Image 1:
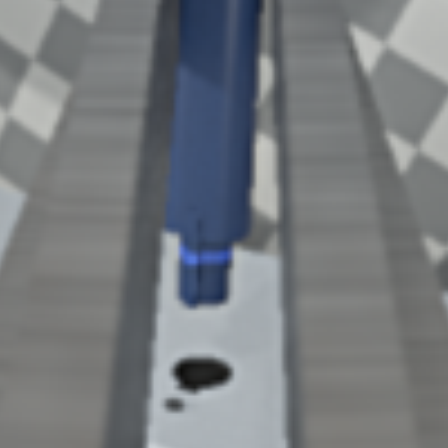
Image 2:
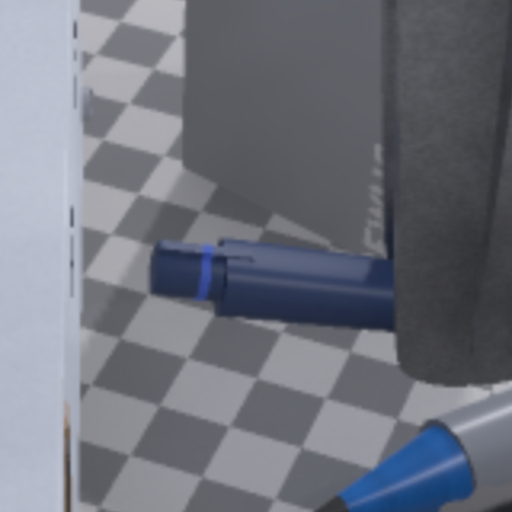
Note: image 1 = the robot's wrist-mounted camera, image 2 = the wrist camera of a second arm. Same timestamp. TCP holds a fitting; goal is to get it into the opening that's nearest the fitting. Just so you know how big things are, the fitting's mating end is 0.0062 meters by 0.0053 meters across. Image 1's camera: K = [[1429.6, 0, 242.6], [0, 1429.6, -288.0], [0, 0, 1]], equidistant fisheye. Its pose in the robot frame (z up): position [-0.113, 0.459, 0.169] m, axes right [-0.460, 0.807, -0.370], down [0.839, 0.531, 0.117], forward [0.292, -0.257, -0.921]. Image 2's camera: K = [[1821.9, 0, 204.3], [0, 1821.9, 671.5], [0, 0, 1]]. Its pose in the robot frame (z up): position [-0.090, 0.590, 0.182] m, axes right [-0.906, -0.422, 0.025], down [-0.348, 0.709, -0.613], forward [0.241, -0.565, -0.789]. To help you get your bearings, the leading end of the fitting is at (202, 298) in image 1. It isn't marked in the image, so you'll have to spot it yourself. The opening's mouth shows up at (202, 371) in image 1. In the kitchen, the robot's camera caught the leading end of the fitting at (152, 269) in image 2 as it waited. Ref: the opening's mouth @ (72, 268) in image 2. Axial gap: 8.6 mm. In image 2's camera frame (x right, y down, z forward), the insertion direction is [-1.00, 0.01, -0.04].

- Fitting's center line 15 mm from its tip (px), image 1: (211, 155)
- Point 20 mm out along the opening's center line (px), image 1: (209, 202)
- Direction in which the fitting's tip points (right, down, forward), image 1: [-0.06, 1.00, -0.05]
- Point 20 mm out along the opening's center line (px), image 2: (260, 268)
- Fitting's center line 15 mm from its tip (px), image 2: (288, 284)
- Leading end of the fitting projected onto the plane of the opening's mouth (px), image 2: (72, 270)
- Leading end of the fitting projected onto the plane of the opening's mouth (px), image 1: (200, 367)

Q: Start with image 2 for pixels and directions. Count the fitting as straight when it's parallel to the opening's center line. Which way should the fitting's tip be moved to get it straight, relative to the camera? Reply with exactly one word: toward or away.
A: away

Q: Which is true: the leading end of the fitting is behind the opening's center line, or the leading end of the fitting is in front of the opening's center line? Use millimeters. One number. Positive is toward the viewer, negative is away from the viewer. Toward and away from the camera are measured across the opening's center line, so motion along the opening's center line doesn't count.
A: -1

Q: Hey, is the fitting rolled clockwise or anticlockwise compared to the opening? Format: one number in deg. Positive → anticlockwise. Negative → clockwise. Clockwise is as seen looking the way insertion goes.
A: -0.6

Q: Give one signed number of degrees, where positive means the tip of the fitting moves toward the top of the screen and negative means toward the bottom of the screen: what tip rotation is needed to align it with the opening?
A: -6.1

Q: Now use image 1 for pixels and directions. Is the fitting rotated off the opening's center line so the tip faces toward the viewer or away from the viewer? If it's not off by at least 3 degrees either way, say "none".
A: Toward

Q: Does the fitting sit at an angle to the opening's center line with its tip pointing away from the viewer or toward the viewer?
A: Toward
